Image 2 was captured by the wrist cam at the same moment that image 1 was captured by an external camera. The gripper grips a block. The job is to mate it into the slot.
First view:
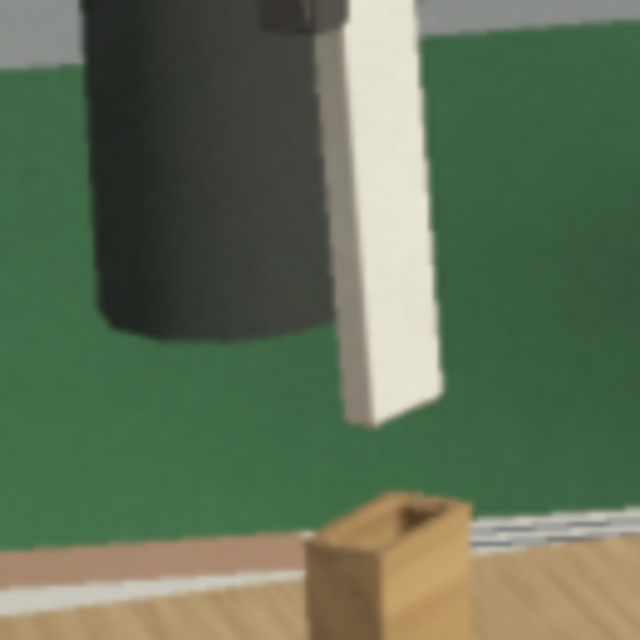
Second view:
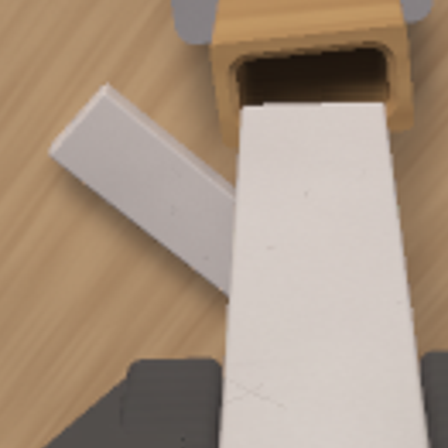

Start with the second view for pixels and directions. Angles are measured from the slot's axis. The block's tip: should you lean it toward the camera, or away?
away

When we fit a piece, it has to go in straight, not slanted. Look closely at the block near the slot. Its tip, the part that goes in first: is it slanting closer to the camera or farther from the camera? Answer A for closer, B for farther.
A

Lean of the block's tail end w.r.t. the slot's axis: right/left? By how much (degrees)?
0 degrees

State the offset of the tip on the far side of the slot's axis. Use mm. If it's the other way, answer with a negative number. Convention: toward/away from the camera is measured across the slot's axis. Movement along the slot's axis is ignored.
-1.4

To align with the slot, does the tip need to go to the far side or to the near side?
far side

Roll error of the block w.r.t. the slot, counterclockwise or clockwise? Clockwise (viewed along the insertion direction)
clockwise

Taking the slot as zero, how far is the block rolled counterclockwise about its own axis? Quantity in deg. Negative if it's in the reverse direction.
-4
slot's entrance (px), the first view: [387, 521]
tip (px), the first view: [393, 410]
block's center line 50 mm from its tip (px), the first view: [367, 63]
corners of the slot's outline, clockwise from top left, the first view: [327, 537], [397, 498], [446, 506], [377, 545]
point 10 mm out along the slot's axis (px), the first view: [385, 456]
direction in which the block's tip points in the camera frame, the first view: [0.14, 0.91, 0.39]
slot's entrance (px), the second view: [313, 87]
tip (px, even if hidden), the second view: [313, 123]
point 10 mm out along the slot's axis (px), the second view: [314, 114]
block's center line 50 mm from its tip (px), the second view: [320, 349]
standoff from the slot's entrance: 17.2 mm
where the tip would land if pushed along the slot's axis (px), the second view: [312, 77]
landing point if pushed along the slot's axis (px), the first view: [395, 523]

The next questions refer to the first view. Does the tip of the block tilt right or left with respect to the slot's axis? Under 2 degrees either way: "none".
right

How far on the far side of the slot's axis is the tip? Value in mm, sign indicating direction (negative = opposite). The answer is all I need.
-0.7

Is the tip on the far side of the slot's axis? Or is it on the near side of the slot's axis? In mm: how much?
near side, 0.7 mm
